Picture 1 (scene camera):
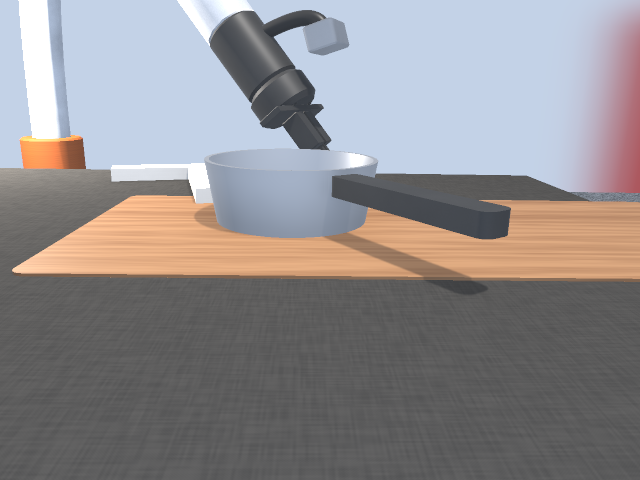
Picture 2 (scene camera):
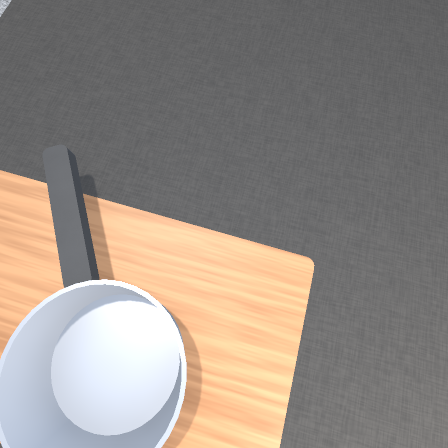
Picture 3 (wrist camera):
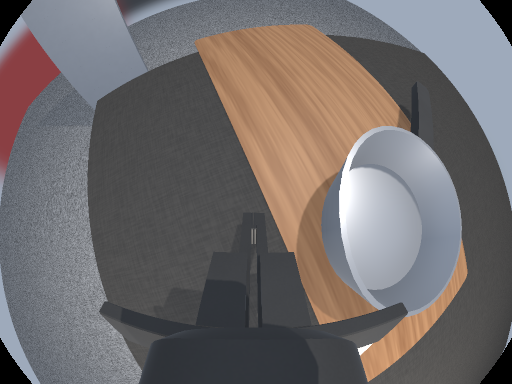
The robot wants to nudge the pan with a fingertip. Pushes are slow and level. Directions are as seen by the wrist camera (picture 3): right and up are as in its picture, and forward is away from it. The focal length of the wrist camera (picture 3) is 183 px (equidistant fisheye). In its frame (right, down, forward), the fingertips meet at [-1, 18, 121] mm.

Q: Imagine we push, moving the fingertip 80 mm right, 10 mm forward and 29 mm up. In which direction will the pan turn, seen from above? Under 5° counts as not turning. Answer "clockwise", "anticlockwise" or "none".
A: clockwise

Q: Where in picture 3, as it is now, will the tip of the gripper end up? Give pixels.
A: [355, 178]

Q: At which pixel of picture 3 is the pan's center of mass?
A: [397, 211]

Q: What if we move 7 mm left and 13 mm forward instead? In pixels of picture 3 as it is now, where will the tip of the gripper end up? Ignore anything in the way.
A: [244, 217]

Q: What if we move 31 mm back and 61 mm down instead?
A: [253, 324]

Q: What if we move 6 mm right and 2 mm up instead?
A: [263, 216]

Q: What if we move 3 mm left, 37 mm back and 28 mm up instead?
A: [245, 171]

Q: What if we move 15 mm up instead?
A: [253, 197]

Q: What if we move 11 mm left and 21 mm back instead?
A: [232, 225]
